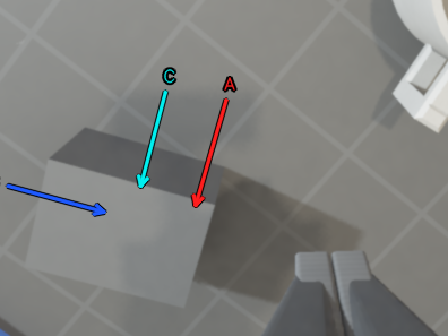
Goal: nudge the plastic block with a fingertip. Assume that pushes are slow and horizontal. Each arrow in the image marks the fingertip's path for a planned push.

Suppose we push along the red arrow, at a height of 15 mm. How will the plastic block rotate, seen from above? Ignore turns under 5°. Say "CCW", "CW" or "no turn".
CW
